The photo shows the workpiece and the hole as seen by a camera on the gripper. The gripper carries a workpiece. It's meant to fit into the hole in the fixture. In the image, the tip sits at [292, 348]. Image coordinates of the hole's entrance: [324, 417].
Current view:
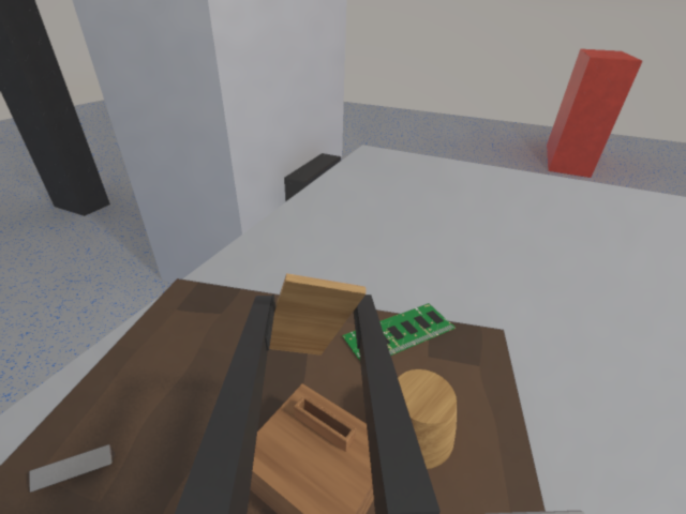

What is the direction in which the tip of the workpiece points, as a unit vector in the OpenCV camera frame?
[-0.28, 0.54, 0.79]

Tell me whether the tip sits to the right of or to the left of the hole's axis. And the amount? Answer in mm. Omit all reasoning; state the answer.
15.4 mm left

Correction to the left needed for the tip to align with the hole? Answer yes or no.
No

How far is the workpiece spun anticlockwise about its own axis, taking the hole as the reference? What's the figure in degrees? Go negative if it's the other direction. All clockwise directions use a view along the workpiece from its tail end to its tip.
36.9

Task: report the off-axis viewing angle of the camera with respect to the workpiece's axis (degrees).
22.4

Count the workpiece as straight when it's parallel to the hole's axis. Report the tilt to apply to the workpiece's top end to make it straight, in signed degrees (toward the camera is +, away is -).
-22.0°

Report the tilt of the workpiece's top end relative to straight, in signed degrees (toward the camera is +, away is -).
+22.0°

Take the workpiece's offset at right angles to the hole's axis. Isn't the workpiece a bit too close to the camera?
No

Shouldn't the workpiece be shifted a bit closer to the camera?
Yes

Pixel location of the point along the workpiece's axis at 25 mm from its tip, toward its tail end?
[302, 329]

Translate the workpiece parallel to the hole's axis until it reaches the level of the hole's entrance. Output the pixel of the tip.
[295, 397]

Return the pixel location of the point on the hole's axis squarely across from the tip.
[324, 368]

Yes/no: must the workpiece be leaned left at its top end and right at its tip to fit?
yes

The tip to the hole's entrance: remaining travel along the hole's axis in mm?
41.0 mm

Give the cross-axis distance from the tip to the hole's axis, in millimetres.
20.4
